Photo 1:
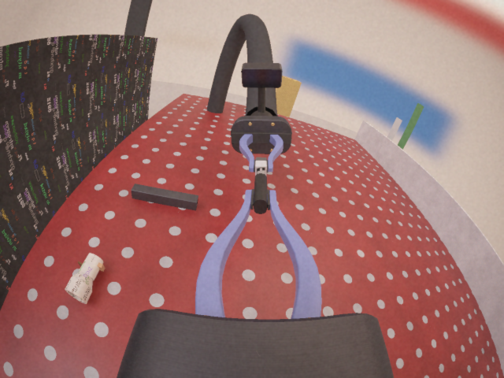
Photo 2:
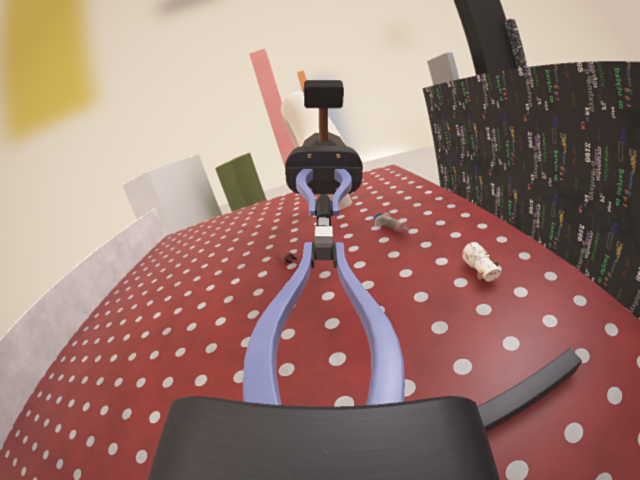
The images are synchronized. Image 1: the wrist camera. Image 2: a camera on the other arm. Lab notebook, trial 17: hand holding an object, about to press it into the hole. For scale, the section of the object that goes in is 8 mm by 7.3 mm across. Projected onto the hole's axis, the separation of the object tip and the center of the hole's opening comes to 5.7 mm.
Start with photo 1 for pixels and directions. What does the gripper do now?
It's lined up and straight, so slide it straight in.
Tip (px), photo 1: [260, 174]
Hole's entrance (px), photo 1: [260, 171]
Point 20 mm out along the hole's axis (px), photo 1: [260, 181]
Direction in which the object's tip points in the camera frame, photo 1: [0.03, -0.50, 0.86]
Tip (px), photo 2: [323, 229]
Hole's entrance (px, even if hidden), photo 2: [323, 233]
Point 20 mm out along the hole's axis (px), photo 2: [323, 220]
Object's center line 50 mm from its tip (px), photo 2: [323, 202]
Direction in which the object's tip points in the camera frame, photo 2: [0.00, 0.50, -0.87]
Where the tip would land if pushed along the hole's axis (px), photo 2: [323, 233]
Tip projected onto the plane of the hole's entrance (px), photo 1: [260, 171]
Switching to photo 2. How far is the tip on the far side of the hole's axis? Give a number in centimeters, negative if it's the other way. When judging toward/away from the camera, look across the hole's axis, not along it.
0.0
